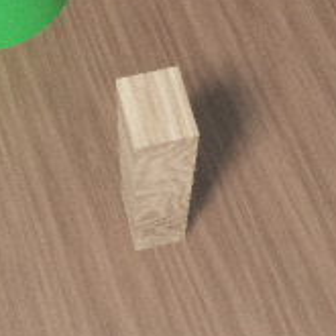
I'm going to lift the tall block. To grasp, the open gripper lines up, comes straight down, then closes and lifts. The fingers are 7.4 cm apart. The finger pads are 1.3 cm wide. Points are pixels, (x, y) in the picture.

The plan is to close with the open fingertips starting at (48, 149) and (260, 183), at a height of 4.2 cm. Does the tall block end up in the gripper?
Yes.
